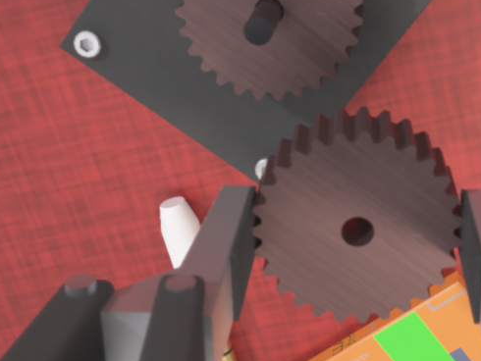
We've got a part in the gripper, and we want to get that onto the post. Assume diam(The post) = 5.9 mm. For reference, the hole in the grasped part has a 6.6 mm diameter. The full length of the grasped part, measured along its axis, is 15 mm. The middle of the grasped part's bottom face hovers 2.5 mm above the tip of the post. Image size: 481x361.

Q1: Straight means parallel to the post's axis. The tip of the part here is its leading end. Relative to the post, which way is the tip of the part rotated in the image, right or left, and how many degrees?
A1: Left, 1.7 degrees
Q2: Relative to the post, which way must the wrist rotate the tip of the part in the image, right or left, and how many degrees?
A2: Right, 1.7 degrees
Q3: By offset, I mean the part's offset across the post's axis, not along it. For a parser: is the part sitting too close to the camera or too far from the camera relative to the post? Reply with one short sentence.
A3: It is too far from the camera.
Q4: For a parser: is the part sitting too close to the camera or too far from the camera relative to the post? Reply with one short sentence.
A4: It is too far from the camera.
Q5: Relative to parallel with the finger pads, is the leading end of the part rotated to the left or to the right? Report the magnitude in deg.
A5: 1.1° left
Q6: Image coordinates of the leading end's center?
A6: (356, 199)
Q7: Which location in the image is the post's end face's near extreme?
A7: (260, 17)
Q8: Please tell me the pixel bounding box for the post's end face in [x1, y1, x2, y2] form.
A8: [243, 16, 272, 45]
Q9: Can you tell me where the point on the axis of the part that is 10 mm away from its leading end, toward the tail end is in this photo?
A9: (357, 219)
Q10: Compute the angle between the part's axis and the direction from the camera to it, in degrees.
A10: 24.6
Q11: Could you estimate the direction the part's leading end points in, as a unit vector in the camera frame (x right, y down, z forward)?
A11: [-0.02, -0.36, 0.93]
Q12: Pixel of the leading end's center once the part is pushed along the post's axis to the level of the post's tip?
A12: (357, 194)
